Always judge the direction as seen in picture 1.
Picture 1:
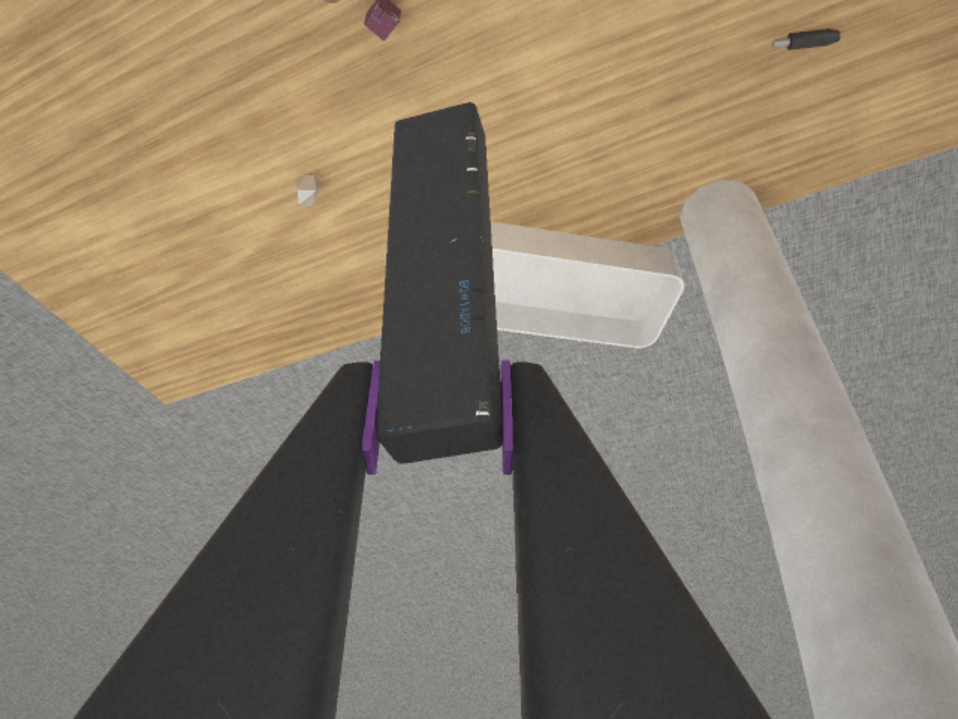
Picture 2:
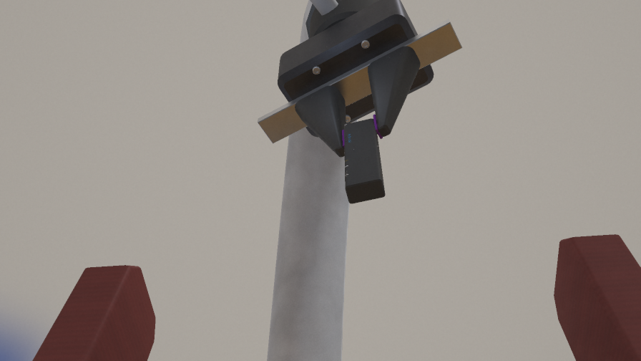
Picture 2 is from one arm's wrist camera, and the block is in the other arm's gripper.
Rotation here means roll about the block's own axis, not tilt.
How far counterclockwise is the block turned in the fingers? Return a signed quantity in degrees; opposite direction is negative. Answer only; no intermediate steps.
15.1

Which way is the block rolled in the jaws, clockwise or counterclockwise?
counterclockwise
